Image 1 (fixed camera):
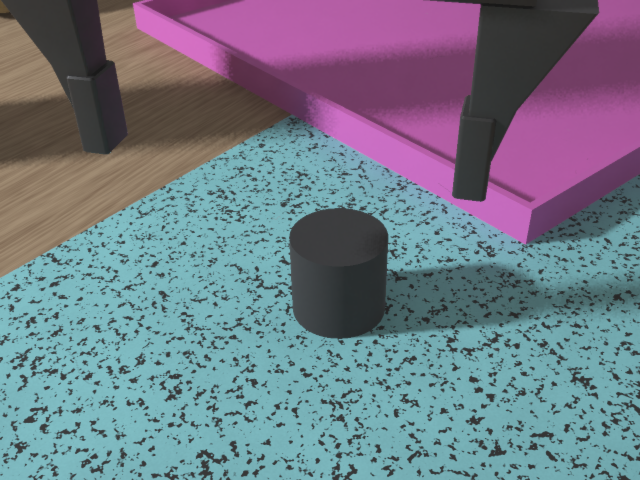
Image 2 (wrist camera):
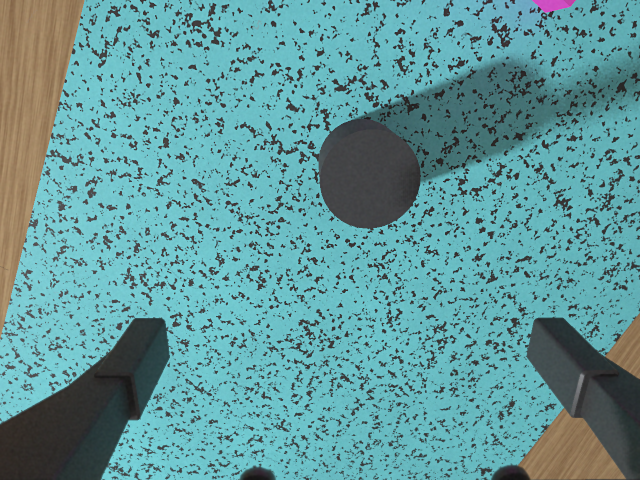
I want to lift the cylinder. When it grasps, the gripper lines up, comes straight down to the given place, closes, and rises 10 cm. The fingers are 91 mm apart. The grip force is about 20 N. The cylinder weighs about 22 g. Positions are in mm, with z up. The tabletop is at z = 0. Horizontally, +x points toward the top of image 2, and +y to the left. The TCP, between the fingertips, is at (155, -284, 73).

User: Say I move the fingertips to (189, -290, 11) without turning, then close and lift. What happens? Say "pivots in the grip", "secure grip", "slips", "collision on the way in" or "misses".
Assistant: secure grip

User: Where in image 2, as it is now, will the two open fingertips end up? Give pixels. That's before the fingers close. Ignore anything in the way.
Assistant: (227, 157) and (483, 158)
